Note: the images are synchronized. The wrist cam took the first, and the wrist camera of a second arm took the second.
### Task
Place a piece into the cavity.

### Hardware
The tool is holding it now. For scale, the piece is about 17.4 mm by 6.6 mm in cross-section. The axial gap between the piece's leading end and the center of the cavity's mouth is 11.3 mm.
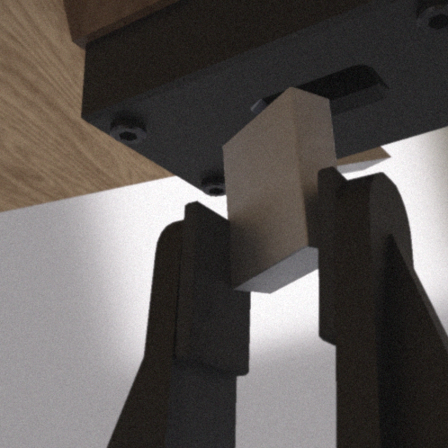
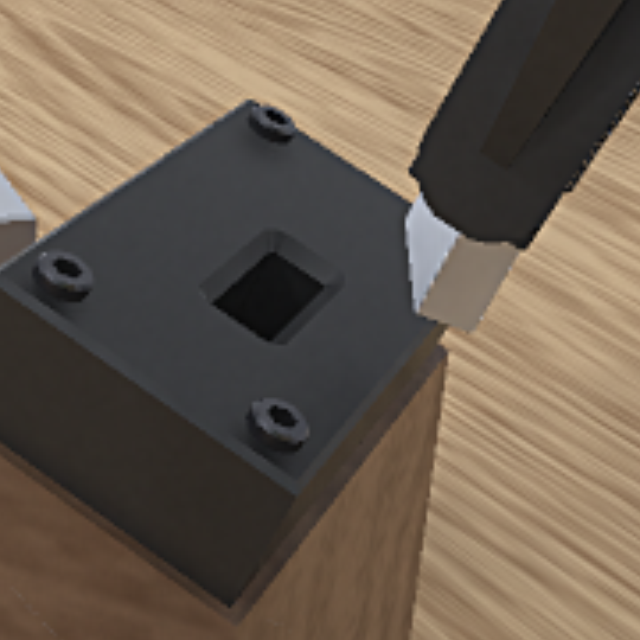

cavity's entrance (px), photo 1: (319, 100)
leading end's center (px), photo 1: (273, 123)
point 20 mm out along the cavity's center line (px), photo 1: (326, 213)
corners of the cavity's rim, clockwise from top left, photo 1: (259, 106), (361, 70), (380, 93), (282, 126)
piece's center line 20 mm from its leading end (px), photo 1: (285, 257)
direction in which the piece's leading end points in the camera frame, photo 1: [-0.09, -0.94, 0.33]
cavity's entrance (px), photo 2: (275, 283)
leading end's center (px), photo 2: (437, 275)
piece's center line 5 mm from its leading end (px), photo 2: (458, 238)
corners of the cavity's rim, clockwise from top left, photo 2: (213, 294), (278, 237), (332, 273), (271, 334)
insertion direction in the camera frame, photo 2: [-0.43, 0.82, 0.39]
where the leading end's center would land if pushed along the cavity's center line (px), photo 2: (388, 357)
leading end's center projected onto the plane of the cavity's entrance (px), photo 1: (270, 55)

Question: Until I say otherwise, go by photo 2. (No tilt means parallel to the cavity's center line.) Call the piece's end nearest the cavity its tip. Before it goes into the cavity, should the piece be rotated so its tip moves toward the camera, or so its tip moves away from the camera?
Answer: It should be rotated so its tip moves toward the camera.

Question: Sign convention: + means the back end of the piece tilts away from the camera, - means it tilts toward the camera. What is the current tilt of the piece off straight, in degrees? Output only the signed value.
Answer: -2

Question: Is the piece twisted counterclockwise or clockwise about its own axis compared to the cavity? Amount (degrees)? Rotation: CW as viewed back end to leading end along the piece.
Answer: counterclockwise, 25 degrees

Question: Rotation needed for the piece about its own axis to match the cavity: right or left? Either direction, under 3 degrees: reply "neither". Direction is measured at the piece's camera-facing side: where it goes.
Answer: left

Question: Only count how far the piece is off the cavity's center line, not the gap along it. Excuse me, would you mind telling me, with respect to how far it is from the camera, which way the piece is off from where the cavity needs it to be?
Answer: Too near the camera

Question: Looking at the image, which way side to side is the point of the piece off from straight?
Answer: Right

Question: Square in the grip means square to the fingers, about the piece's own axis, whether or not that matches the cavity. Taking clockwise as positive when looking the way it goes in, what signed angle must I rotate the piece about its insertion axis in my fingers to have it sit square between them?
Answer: 25°

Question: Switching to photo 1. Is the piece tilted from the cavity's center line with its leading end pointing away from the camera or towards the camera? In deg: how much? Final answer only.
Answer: 0 degrees
